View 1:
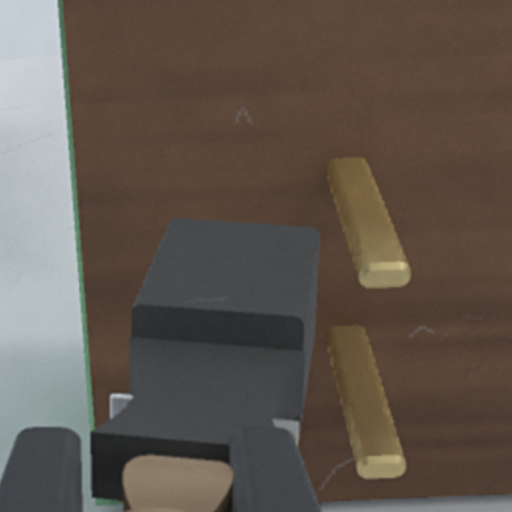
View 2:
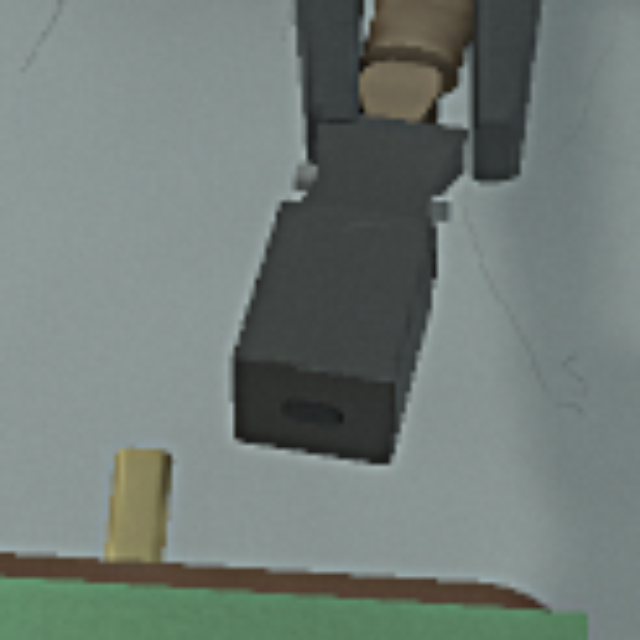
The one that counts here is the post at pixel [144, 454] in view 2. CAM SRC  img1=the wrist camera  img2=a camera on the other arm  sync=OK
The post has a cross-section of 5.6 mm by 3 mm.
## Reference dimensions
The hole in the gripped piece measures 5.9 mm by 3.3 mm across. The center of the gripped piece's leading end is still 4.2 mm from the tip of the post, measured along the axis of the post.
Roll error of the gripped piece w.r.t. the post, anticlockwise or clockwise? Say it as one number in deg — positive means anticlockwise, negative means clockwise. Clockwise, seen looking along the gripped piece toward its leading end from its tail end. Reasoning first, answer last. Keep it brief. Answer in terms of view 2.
Across its leading end, its midline runs from (231, 400) to (393, 426)
Matched to the post, that would run from (231, 397) to (393, 428)
So it's rolled about 3° clockwise
So: -3
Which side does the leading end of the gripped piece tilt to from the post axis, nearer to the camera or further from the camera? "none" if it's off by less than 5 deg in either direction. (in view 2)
none
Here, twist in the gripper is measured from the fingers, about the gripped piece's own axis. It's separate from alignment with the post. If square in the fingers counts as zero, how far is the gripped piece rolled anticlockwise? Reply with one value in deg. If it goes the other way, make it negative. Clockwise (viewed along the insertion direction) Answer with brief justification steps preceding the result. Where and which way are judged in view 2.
Across its leading end, its midline runs from (231, 400) to (393, 426)
Square in the fingers, that would run from (231, 400) to (393, 426)
So it's rolled about 0°
So: 0
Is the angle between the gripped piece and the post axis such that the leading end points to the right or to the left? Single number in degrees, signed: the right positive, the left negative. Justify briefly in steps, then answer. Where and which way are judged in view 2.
Leading end at (312, 413)
50 mm back along its center line: (411, 62)
If it were straight, that would be at (330, 55)
The difference has a component of 80.3 px to the right
At about 9.35 px/mm, that's 80.3 / 9.35 = 8.6 mm
Its tail end leans asin(8.6 / 50) = 10° that way, so its leading end points to the left
So: -10
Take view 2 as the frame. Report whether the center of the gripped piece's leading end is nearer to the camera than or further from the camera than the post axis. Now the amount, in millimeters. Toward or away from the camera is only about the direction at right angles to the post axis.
Nearer, 2.9 mm
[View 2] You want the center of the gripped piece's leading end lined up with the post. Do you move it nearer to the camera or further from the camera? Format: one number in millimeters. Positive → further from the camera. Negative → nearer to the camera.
2.9
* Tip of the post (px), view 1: (385, 277)
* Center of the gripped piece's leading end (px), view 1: (242, 279)
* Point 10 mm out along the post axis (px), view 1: (400, 318)
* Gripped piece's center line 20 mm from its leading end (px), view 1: (217, 369)
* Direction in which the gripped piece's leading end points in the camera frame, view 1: [0.17, -0.39, 0.91]
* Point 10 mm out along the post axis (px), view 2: (152, 374)
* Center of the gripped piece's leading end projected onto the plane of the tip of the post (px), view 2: (310, 447)
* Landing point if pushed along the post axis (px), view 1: (240, 262)
